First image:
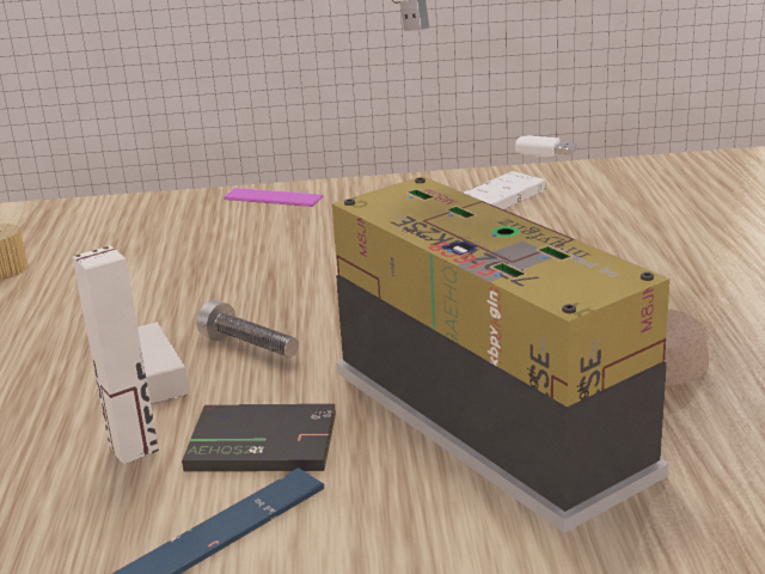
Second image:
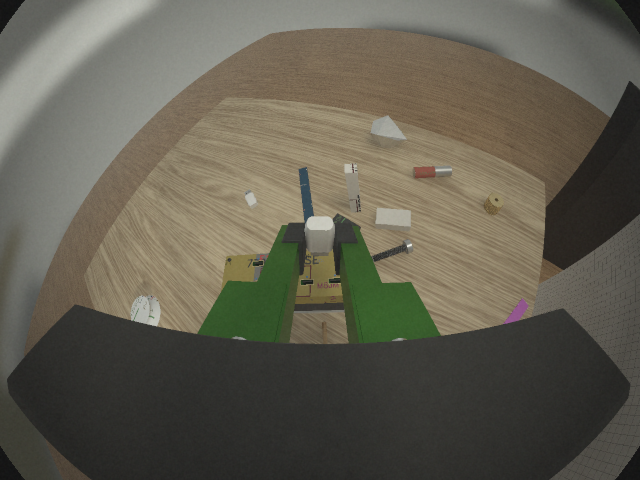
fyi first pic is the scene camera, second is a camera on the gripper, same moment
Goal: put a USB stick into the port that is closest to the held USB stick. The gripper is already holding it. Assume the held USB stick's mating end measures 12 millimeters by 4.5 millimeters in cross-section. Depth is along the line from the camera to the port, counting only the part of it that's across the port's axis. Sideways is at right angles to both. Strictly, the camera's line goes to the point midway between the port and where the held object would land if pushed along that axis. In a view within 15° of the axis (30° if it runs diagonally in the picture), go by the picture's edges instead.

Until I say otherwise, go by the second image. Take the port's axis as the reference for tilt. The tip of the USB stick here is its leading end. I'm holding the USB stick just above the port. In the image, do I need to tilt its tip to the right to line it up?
Yes

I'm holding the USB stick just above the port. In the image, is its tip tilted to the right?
No

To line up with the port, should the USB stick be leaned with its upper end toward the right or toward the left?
Its upper end should be leaned toward the left.

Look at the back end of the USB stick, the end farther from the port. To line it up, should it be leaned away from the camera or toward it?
Away

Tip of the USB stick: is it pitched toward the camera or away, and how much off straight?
Away, 4.9°

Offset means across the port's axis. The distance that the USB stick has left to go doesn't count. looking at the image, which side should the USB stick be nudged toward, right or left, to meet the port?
right

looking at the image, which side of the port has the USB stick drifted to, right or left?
left

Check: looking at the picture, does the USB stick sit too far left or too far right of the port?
Too far left
